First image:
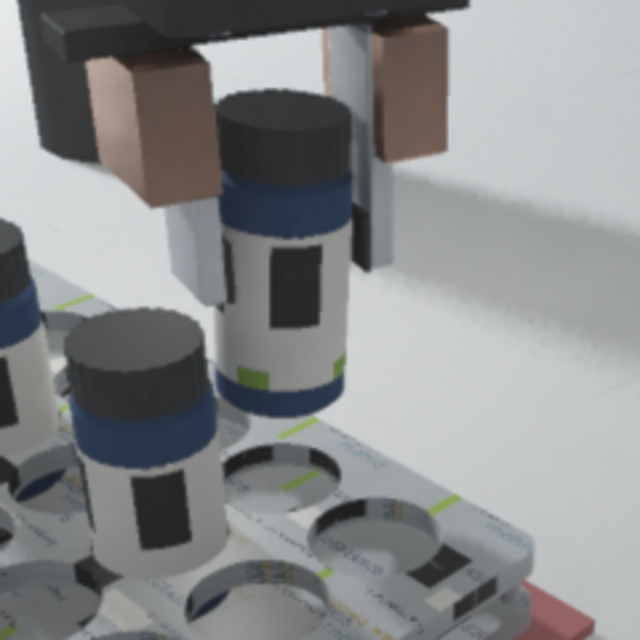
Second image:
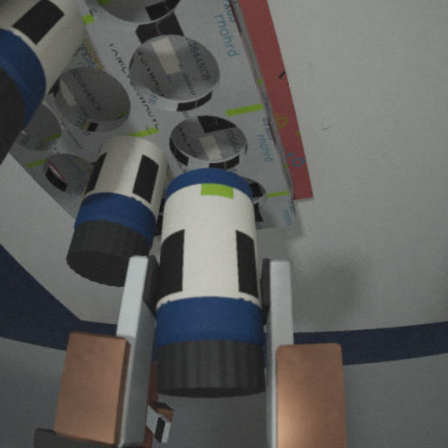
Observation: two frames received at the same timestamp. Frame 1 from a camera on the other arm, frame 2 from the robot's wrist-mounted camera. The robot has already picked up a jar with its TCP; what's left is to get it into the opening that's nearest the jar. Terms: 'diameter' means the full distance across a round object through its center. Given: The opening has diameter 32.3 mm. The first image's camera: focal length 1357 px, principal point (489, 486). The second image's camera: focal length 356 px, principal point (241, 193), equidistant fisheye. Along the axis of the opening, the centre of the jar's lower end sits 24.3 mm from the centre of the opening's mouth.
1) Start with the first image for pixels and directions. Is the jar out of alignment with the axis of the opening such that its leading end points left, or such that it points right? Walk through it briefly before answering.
Leading end at (280, 391)
50 mm back along its center line: (282, 194)
If it were straight, that would be at (267, 196)
The difference has a component of 15.3 px right
At about 4.53 px/mm, that's 15.3 / 4.53 = 3.4 mm
Its rear end leans asin(3.4 / 50) = 4° that way, so its leading end points left
Answer: Left

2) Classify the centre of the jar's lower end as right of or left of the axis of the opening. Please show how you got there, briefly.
Leading end at (280, 391), opening at (277, 477)
Gap along the axis ≈ 24.3 mm
Pushed straight in, it lands at (286, 474)
Its miss has a component of 8.7 px right
Scale that way ≈ 4.0 px/mm
Offset = 8.7 / 4.0 = 2.2 mm
Answer: Right

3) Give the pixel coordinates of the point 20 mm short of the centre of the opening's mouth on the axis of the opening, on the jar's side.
(272, 408)

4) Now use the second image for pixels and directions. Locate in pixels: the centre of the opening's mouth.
(208, 146)

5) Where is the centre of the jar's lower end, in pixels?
(209, 192)

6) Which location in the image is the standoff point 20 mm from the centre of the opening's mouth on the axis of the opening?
(203, 183)

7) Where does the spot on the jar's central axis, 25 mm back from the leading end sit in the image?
(208, 253)

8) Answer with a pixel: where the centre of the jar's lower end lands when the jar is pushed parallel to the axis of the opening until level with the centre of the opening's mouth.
(213, 146)
